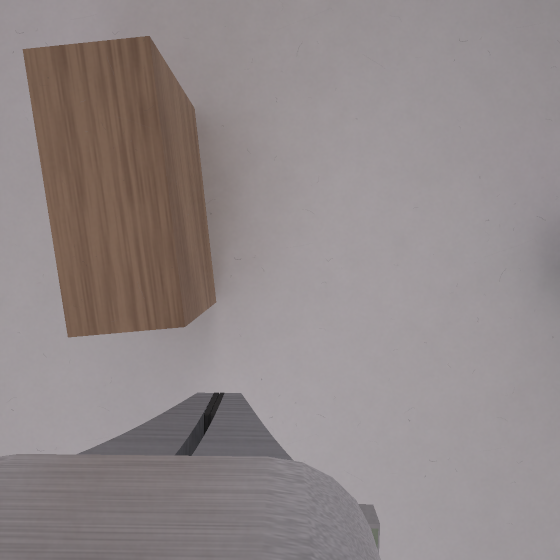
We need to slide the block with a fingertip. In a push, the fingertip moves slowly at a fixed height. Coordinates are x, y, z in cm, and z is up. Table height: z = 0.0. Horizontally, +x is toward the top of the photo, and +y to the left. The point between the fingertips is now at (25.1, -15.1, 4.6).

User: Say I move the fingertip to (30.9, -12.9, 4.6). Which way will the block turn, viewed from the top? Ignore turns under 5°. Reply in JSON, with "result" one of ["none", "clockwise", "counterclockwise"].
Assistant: {"result": "none"}

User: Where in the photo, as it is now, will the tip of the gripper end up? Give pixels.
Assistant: (159, 270)
